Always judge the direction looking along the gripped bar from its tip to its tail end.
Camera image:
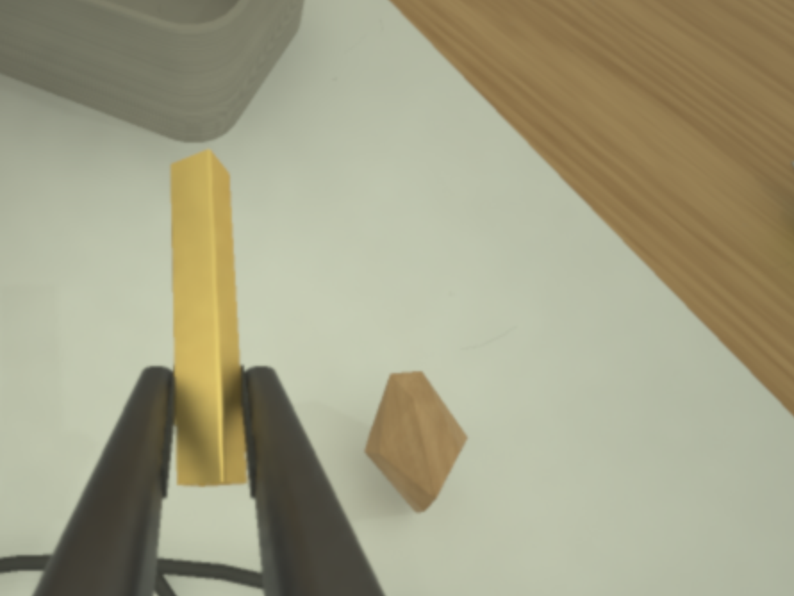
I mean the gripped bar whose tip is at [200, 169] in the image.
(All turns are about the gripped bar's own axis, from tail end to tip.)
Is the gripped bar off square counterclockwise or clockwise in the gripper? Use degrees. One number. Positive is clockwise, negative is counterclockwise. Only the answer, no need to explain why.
28.4
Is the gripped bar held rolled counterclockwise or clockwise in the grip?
Clockwise
